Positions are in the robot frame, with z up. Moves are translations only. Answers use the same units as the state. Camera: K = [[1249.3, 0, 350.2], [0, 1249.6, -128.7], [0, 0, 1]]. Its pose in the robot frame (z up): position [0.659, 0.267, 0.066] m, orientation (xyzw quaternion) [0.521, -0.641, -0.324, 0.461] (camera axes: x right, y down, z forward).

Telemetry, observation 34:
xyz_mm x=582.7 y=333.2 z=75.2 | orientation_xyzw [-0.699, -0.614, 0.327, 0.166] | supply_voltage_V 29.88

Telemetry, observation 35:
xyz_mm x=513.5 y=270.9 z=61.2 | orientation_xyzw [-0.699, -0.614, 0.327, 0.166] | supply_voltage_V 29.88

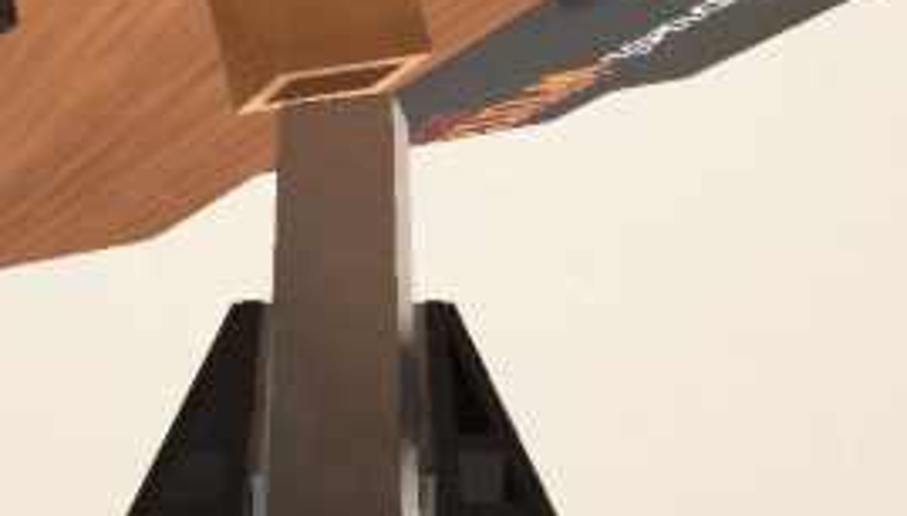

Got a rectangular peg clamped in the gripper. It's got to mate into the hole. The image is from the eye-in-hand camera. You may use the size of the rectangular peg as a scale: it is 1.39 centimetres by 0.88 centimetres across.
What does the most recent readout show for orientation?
[-0.699, -0.614, 0.327, 0.166]
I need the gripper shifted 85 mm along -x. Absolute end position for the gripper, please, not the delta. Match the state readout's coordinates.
x=428.5 y=270.9 z=61.2
